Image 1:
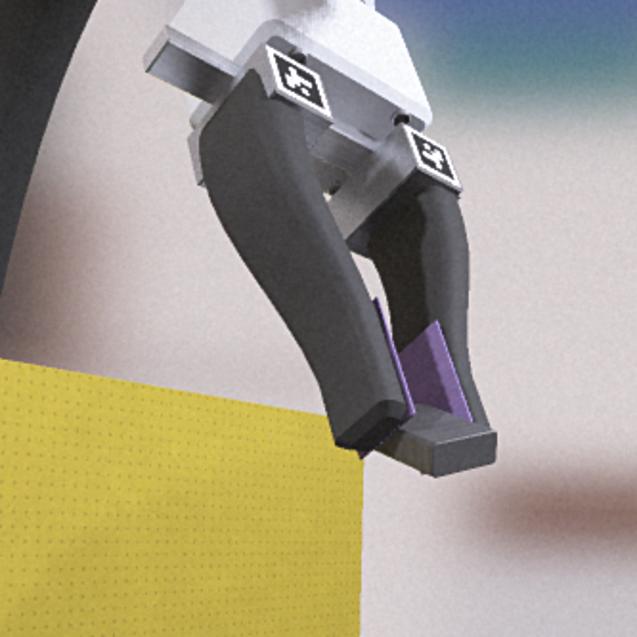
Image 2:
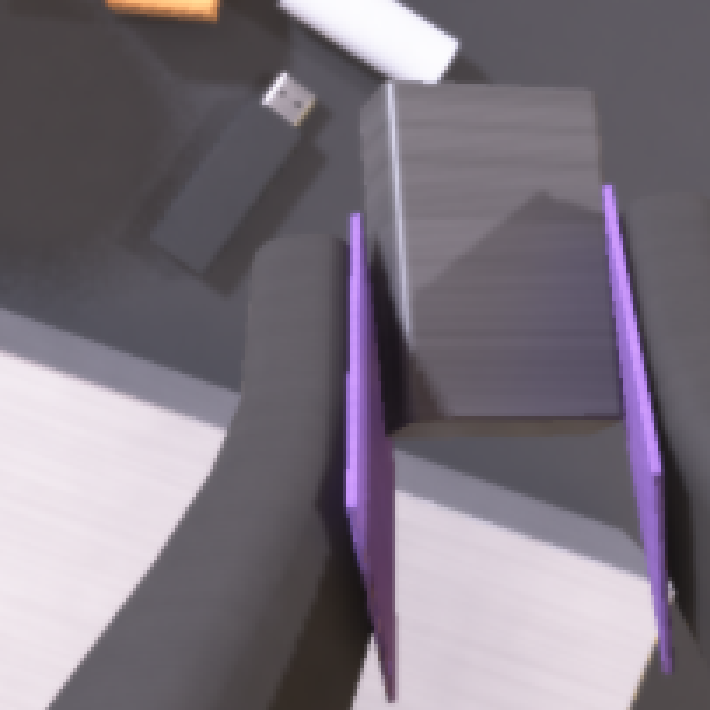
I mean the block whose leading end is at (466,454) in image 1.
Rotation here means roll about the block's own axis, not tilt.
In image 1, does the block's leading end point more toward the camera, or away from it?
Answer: Toward
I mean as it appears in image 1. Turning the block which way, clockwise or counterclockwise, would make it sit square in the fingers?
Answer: Clockwise
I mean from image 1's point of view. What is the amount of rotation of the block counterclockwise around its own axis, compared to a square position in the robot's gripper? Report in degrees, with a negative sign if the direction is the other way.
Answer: +23
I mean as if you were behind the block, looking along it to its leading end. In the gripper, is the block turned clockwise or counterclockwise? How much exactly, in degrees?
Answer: Clockwise, 23 deg
